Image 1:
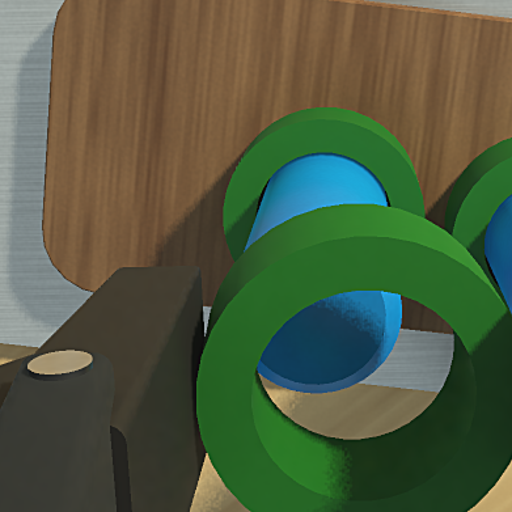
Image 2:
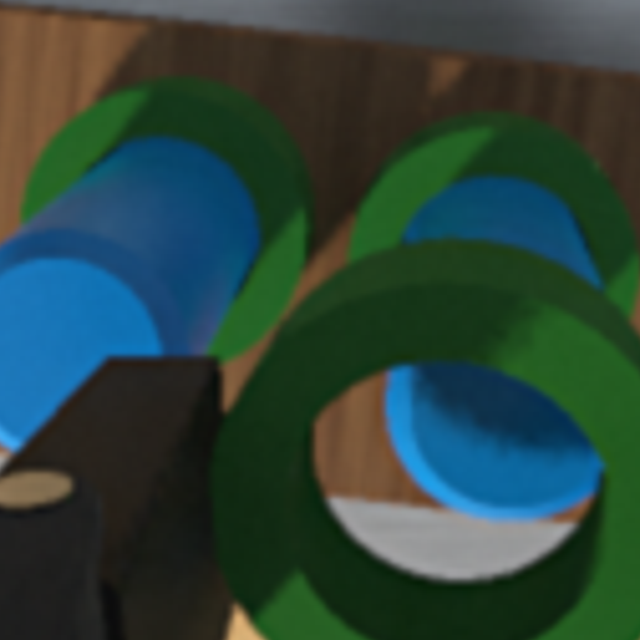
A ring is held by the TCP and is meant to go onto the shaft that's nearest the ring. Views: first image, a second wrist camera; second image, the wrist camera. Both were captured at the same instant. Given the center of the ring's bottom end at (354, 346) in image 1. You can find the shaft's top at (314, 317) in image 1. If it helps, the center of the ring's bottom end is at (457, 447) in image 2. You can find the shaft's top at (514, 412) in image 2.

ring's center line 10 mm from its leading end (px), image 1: (361, 382)
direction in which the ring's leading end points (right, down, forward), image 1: [-0.06, -0.22, 0.97]
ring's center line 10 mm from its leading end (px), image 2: (450, 496)
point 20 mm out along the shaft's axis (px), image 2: (528, 506)
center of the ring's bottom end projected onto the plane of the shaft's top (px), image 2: (456, 410)
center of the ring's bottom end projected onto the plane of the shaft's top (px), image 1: (354, 320)

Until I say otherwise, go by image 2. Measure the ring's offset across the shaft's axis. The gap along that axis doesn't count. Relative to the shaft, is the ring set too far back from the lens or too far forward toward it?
Too far forward toward the lens, 1 mm.

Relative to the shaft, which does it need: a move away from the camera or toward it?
away

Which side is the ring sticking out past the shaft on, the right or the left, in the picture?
left

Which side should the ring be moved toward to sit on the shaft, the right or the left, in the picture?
right

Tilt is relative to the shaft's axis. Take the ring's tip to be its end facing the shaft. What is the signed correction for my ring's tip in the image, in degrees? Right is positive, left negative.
-4°

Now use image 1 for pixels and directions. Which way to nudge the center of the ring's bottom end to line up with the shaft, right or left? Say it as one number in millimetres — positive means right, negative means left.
-5

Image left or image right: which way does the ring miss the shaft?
Image right
